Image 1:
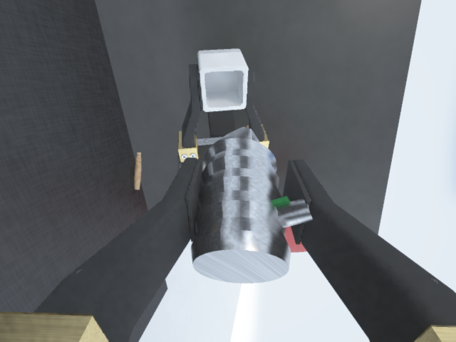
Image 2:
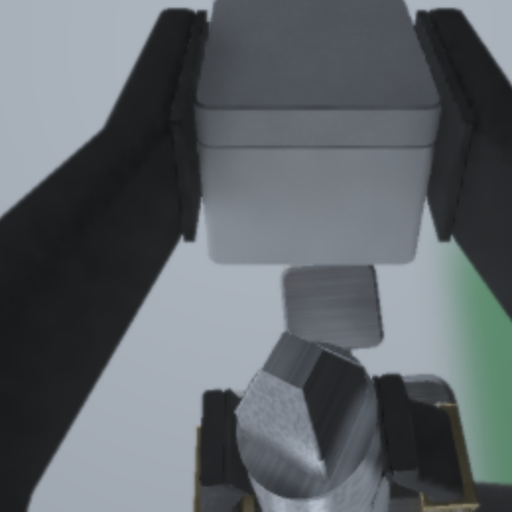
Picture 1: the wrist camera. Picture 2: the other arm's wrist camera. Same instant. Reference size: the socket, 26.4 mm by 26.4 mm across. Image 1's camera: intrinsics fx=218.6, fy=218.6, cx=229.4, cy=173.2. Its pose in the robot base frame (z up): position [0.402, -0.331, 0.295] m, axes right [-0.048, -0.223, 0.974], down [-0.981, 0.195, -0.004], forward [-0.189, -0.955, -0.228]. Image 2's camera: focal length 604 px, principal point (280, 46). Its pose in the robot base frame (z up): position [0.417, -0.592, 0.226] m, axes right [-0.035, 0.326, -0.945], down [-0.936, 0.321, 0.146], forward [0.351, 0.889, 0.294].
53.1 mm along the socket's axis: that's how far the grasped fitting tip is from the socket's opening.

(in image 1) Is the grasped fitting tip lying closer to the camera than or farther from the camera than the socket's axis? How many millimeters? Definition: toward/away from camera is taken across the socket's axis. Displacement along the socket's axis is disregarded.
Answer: 0.7 mm closer
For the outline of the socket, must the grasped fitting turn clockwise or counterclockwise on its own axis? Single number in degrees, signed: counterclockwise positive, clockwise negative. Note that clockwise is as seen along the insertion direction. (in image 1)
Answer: -30.5
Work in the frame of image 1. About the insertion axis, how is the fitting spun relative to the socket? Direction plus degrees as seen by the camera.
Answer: CCW 30.5°
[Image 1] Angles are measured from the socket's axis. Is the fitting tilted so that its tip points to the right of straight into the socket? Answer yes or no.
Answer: yes
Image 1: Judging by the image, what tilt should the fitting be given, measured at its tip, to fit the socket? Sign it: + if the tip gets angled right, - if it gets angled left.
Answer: -9.1°
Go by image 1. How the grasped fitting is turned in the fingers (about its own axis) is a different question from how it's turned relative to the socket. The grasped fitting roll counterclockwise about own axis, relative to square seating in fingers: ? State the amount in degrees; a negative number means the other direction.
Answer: 30.5
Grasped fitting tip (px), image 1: (240, 137)
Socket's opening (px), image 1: (224, 90)
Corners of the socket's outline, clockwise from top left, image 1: (203, 72), (243, 70), (242, 105), (207, 108)
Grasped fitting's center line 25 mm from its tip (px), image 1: (240, 171)
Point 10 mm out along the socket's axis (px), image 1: (226, 97)
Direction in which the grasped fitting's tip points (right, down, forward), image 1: [0.03, -0.75, 0.66]
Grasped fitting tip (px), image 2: (292, 358)
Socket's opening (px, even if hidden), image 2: (308, 189)
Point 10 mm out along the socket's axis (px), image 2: (306, 229)
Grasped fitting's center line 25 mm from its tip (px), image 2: (308, 417)
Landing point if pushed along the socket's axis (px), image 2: (295, 184)
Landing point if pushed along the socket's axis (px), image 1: (227, 88)
